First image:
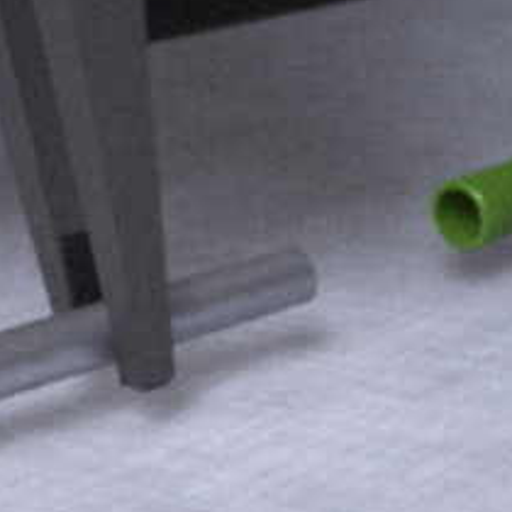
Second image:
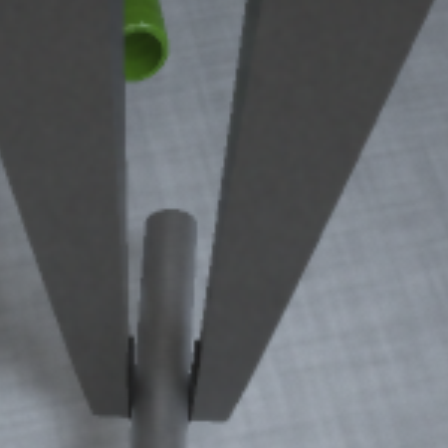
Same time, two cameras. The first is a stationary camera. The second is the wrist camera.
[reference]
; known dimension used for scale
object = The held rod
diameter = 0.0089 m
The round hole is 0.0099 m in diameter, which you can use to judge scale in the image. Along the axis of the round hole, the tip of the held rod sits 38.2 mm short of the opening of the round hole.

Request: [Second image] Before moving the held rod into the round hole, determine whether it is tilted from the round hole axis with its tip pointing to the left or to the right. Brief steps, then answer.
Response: Tip at [171, 225]
30 mm back along its center line: [161, 386]
If it were straight, that would be at [201, 382]
The difference has a component of 40.5 px to the left
At about 6.31 px/mm, that's 40.5 / 6.31 = 6.4 mm
Its back end leans asin(6.4 / 30) = 12° that way, so its tip points to the right
=> Right
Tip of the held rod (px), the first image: [299, 274]
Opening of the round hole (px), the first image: [458, 216]
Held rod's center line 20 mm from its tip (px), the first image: [182, 310]
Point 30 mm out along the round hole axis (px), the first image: [336, 261]
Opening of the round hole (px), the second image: [136, 55]
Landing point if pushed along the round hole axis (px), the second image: [137, 54]
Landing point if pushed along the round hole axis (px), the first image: [459, 215]
